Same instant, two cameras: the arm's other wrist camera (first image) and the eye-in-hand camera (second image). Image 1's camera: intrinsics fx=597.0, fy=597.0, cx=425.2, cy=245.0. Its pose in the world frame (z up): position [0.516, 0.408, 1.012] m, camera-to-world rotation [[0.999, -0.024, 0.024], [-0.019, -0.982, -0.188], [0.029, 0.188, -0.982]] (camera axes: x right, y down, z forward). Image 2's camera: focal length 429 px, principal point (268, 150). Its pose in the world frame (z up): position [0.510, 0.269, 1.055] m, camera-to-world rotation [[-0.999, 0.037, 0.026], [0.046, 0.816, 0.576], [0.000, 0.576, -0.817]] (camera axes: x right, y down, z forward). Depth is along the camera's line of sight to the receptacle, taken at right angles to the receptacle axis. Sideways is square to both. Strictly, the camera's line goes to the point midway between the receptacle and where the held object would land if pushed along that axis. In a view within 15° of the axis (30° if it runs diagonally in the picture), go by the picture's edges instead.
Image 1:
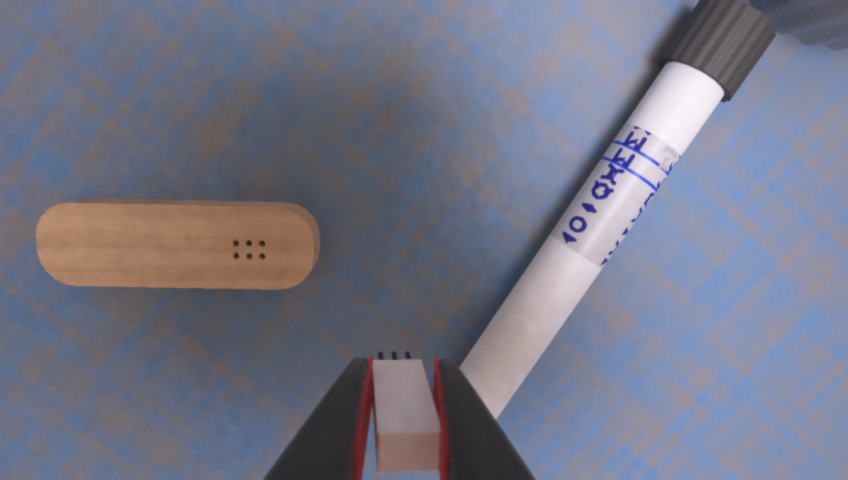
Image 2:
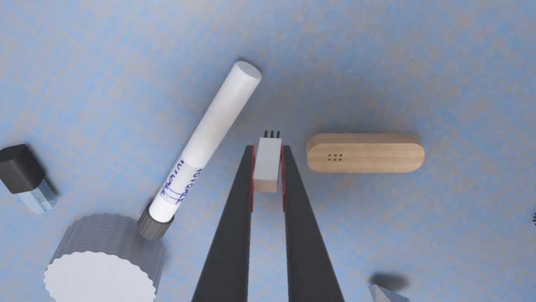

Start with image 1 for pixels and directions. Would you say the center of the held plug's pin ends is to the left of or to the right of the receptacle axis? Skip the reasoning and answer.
Right

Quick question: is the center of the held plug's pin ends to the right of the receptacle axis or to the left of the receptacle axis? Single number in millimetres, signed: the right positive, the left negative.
34.3

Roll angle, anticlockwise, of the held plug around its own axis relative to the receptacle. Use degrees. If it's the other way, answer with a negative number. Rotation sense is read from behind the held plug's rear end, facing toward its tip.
0

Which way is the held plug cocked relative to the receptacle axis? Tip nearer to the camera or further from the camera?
Further

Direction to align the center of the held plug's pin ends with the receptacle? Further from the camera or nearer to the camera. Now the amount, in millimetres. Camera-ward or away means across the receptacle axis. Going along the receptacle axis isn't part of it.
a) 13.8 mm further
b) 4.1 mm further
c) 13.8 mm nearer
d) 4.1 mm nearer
d

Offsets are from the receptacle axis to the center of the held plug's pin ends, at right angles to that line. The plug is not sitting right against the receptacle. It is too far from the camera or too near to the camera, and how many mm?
Too far from the camera, by 4.1 mm.

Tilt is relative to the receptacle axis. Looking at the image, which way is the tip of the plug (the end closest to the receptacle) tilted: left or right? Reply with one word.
left
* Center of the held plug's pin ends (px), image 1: (393, 360)
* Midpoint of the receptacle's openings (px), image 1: (248, 250)
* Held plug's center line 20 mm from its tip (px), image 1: (401, 407)
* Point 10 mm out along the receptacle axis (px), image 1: (234, 260)
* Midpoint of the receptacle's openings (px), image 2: (335, 157)
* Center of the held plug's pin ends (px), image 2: (272, 134)
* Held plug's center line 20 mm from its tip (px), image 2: (268, 163)
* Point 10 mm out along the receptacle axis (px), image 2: (338, 171)
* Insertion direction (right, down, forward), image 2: [0.00, -0.58, 0.82]
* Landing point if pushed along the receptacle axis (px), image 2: (272, 122)
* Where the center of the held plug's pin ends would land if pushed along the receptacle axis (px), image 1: (394, 343)
